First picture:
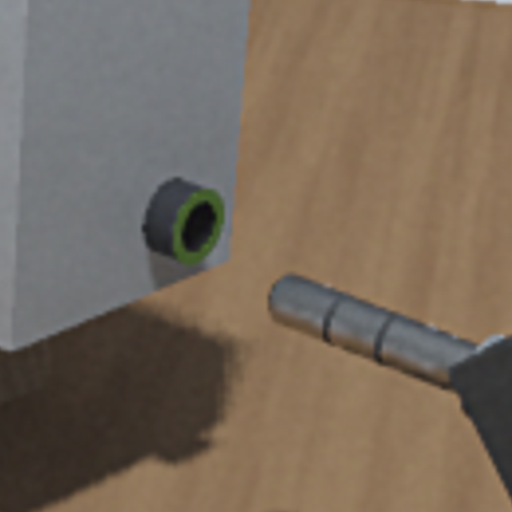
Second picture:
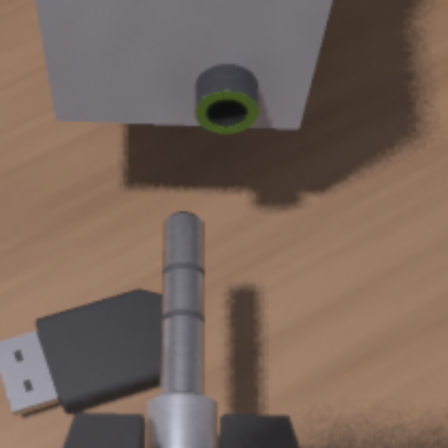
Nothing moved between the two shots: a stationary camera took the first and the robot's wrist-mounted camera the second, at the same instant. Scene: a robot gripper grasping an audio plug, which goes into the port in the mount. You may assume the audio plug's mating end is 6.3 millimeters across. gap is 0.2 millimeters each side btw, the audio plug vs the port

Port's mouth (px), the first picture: (198, 226)
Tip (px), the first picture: (279, 295)
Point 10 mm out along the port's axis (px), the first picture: (260, 250)
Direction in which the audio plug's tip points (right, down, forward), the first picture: [-0.78, -0.29, 0.55]
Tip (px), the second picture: (183, 219)
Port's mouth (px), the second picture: (226, 112)
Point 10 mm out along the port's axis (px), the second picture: (227, 168)
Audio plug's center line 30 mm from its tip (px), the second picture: (182, 405)
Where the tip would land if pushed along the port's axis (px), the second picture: (184, 116)
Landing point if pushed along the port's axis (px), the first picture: (163, 250)
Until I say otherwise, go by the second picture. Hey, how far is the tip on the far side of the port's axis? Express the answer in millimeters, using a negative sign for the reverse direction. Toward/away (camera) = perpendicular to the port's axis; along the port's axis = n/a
0.9
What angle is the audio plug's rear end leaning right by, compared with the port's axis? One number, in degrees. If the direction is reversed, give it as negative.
0
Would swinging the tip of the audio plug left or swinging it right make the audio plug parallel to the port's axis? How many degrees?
0 degrees
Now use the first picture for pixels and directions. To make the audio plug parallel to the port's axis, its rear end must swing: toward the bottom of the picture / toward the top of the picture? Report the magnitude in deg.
0 degrees
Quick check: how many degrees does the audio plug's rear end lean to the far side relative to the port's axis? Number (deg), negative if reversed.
0
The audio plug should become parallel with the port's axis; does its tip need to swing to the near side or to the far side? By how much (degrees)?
0 degrees
